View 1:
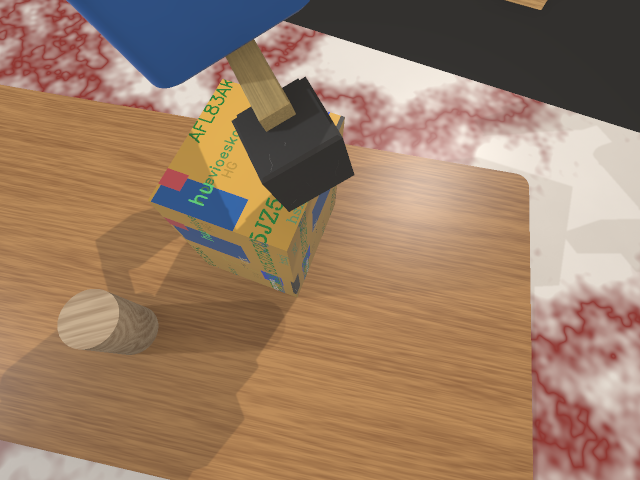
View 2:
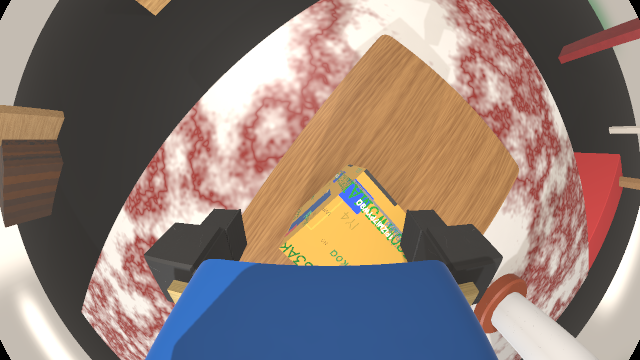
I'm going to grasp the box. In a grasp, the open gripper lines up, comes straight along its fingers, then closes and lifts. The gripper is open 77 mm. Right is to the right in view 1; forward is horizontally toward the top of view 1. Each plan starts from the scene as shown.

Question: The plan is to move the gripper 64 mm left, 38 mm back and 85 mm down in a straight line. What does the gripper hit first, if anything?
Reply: The box

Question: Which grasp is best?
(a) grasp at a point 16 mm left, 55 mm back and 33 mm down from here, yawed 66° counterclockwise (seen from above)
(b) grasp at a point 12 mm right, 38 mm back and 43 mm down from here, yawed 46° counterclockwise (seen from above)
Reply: (a)

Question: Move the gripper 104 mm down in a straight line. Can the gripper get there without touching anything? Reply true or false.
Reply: false

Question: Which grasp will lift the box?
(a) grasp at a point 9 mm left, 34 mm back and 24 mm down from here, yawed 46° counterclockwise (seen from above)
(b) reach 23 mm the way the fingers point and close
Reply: (a)

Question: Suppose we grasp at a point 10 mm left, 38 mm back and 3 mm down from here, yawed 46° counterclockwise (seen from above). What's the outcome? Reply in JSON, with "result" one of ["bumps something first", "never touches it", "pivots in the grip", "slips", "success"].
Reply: {"result": "never touches it"}

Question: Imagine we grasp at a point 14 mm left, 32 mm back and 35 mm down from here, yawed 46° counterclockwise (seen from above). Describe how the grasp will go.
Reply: It's held firmly, and lifts cleanly.

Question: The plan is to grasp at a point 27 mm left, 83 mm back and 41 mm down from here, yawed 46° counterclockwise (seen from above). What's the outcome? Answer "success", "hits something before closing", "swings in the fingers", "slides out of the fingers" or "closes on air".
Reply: closes on air

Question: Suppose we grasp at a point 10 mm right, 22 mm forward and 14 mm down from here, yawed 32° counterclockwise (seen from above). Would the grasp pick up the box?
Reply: No

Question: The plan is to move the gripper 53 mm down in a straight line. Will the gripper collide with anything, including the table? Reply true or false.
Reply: true

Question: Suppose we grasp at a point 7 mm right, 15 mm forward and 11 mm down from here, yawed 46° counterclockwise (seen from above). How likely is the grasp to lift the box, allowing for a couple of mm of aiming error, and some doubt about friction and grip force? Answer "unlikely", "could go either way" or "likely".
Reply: could go either way
